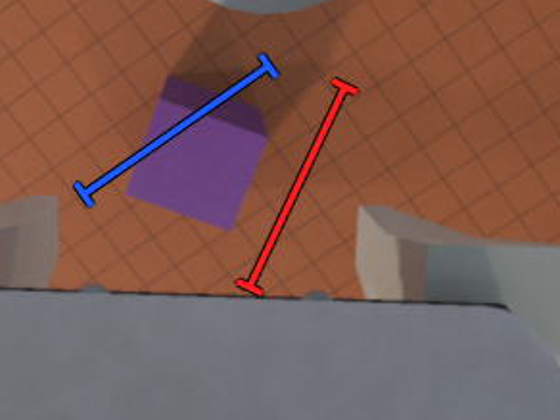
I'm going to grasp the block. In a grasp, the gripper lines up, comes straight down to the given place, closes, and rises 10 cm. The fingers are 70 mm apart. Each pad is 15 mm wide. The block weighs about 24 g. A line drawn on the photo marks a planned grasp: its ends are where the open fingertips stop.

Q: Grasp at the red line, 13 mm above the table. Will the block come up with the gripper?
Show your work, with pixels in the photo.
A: Open fingertips: (249, 287) and (344, 86)
Way in: clear.
Between the pads: nothing. They close 9 mm to the side of it.
Answer: No
